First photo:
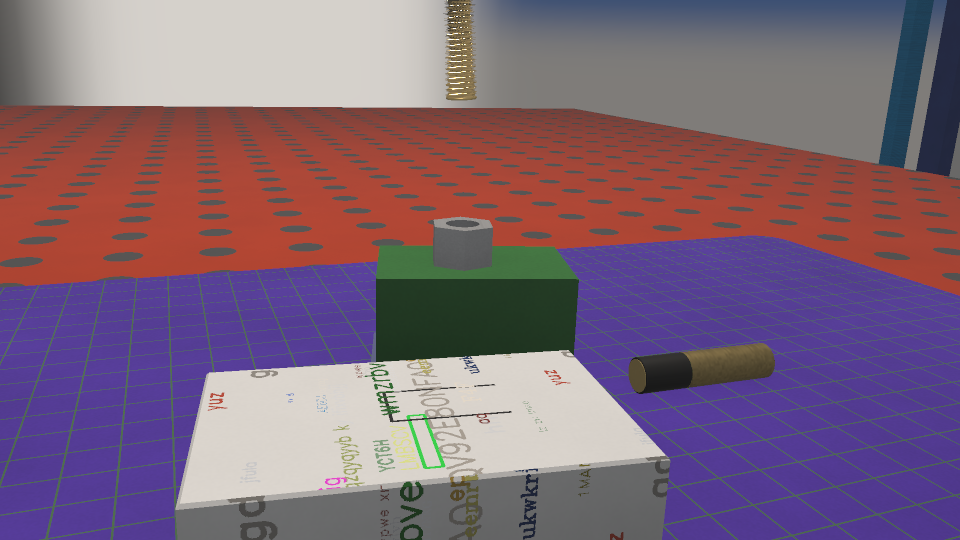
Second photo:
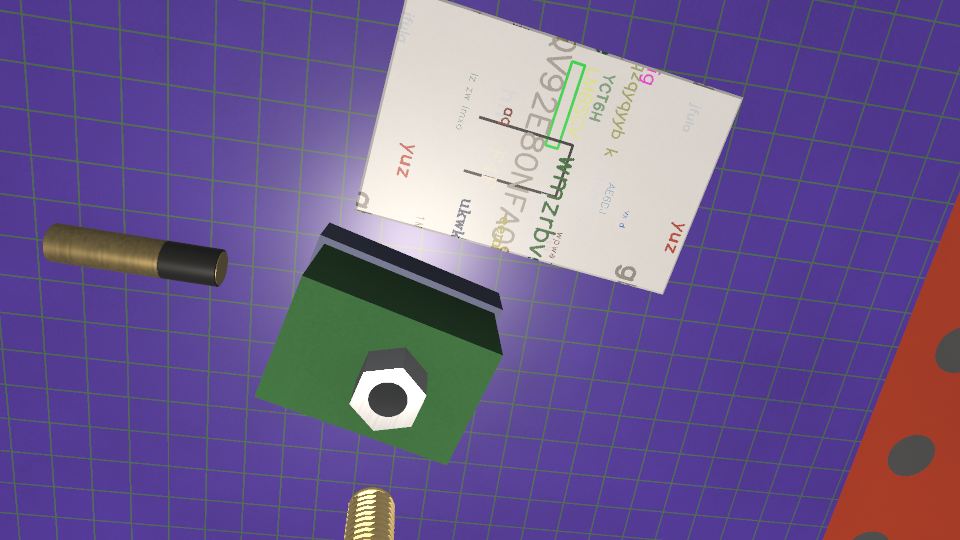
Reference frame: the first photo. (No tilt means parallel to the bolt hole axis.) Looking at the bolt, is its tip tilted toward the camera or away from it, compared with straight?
away

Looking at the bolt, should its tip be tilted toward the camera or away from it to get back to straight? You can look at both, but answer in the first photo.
toward

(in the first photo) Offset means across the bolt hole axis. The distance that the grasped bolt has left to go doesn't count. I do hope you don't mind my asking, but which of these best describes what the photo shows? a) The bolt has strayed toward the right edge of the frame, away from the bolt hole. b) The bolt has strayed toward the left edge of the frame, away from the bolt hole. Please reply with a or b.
b

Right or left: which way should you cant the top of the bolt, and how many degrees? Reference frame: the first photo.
Right, 3 degrees

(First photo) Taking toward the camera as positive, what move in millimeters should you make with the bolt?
2.3 mm

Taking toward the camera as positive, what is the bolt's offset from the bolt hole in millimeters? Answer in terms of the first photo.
-2.3 mm
